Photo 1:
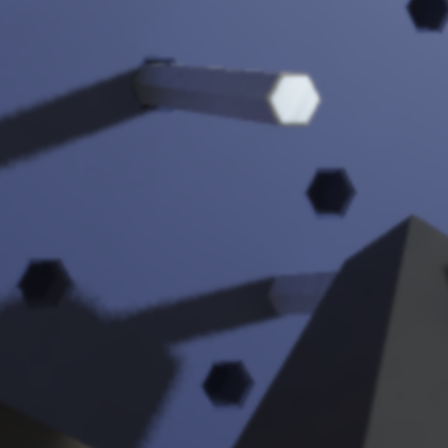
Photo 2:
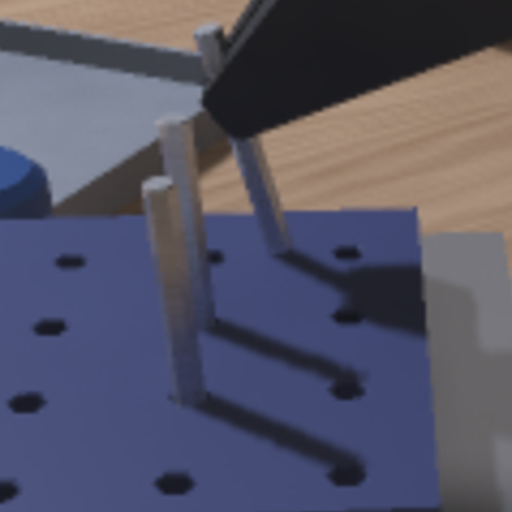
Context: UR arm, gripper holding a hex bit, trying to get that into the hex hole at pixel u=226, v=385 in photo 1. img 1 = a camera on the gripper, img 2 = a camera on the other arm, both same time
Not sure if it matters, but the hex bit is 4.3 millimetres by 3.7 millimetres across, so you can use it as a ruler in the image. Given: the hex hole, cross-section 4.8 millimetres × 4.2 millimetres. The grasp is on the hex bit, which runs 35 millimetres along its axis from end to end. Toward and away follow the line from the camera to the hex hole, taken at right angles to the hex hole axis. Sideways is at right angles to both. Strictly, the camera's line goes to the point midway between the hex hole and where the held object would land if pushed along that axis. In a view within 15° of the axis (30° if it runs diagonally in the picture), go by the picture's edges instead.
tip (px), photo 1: (286, 294)
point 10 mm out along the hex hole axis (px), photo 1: (269, 410)
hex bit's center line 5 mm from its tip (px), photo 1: (313, 293)
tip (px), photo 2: (281, 249)
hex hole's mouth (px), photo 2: (349, 252)
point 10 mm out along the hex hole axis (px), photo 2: (344, 192)
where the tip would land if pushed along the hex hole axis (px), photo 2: (281, 252)
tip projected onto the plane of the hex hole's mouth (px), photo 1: (284, 294)

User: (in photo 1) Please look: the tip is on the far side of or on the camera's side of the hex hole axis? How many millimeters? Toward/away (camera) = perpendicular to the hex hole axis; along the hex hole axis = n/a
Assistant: 1 mm to the far side

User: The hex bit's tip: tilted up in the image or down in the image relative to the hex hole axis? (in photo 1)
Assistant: down

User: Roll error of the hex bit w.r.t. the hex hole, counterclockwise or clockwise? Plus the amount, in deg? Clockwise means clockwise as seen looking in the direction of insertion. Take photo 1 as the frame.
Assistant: 0°
